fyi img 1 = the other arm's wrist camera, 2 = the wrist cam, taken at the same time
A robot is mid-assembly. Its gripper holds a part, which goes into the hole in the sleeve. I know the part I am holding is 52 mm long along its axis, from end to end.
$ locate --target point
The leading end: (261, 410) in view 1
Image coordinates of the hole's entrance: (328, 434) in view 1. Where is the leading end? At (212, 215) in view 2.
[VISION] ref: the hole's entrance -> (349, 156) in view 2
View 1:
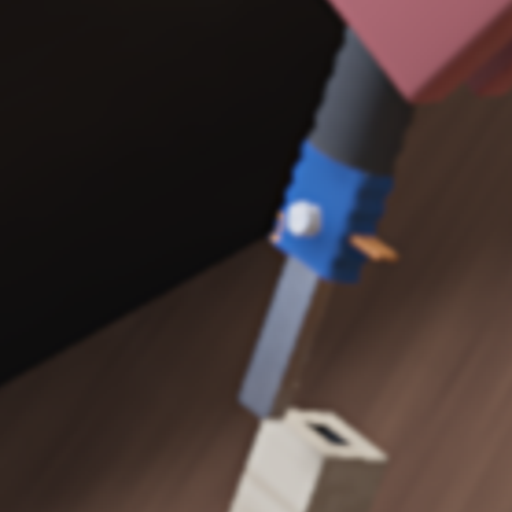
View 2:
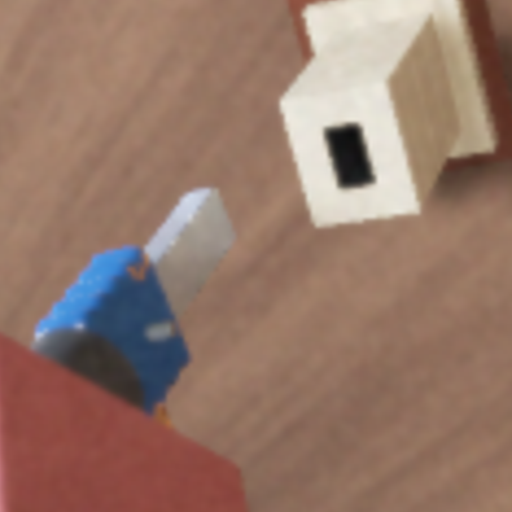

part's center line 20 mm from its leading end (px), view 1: (332, 213)
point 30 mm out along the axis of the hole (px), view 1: (435, 142)
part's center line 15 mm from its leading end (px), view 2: (142, 310)
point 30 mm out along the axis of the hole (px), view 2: (228, 343)
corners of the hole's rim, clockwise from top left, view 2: (320, 127), (360, 120), (377, 185), (338, 191)
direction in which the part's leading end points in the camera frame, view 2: [0.39, -0.42, 0.82]
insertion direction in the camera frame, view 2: [0.37, -0.39, 0.84]
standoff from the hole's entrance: 2.5 mm
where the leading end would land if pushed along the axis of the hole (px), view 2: (222, 202)
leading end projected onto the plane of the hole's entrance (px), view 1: (252, 435)
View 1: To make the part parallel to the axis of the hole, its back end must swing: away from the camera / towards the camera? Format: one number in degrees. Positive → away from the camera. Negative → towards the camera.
+2
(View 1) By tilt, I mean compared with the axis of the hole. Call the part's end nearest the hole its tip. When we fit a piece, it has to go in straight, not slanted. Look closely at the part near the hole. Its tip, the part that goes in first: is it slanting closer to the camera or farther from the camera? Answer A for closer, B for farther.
B
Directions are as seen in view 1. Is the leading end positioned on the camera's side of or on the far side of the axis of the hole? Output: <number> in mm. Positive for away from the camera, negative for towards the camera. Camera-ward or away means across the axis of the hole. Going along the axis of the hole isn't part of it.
-8.0
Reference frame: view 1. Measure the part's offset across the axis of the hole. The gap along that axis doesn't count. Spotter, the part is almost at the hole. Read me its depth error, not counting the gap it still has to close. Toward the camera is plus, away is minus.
+8.0 mm
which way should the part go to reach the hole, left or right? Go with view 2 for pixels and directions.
right
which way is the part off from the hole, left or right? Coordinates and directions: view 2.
left
